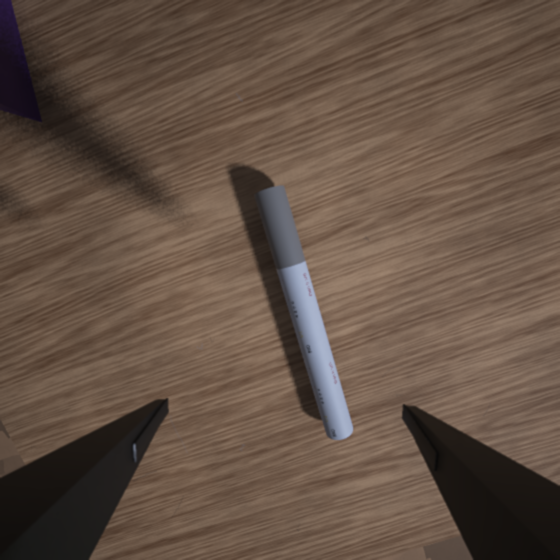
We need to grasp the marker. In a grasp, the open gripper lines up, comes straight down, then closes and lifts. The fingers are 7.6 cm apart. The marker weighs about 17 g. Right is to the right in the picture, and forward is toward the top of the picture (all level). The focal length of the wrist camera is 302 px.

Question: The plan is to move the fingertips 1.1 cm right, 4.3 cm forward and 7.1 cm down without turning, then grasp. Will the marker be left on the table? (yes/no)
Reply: no
